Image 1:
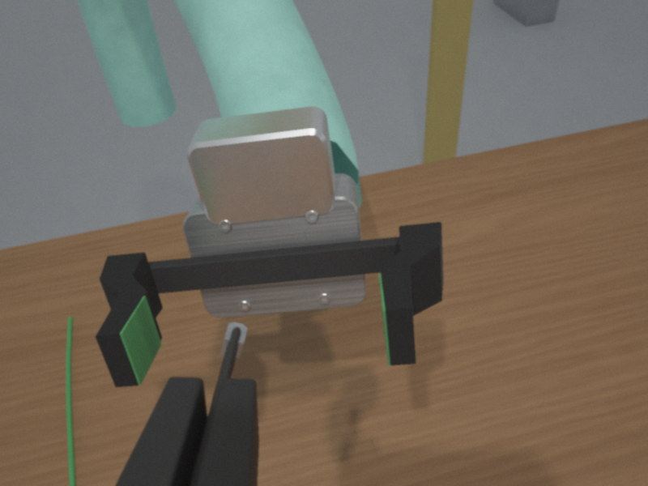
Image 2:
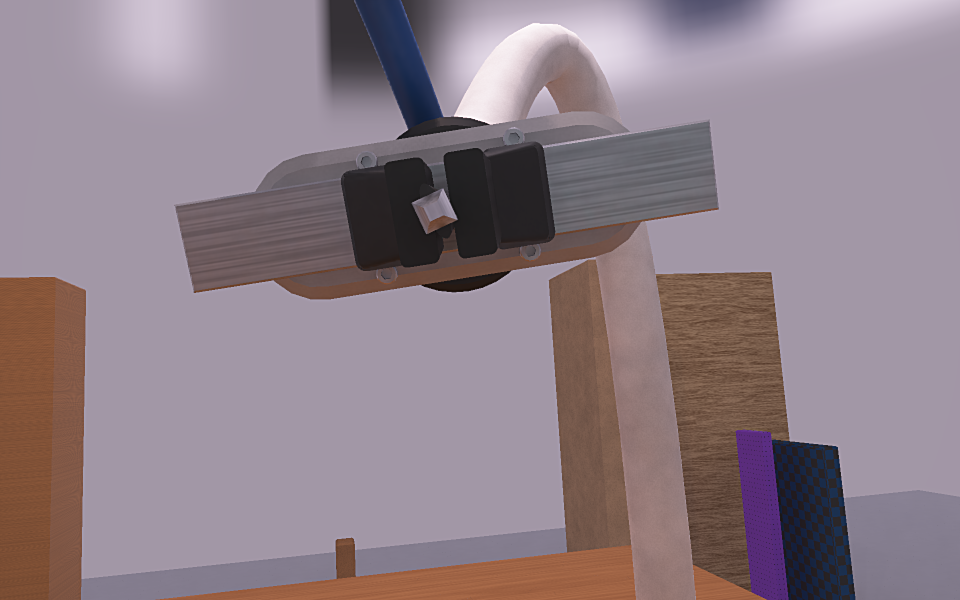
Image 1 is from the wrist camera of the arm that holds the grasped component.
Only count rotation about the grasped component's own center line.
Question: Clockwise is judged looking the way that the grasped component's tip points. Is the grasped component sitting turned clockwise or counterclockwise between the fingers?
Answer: Clockwise
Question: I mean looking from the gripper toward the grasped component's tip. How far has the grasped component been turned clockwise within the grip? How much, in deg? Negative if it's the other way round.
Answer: 15.8
